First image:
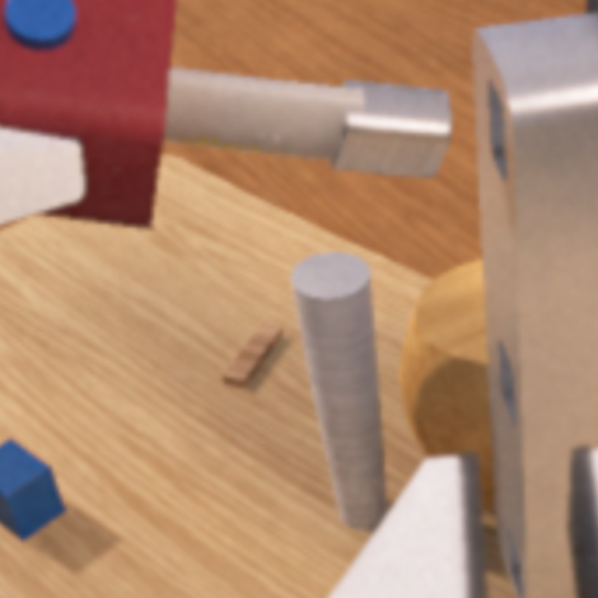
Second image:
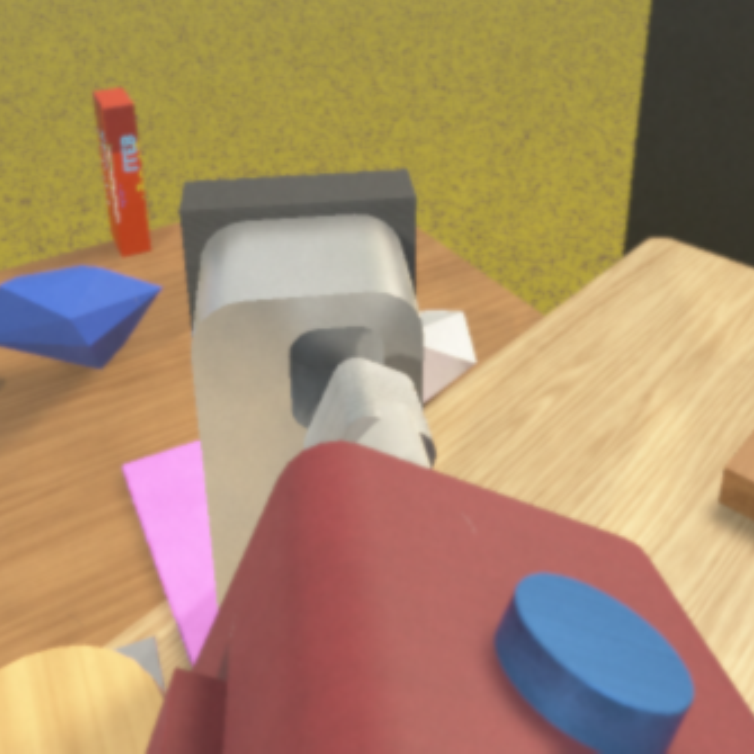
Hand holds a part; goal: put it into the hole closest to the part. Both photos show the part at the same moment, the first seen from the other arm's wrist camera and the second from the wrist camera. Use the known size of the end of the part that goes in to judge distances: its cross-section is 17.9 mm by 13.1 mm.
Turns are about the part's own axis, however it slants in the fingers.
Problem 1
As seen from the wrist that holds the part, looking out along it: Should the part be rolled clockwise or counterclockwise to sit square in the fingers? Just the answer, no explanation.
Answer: Counterclockwise
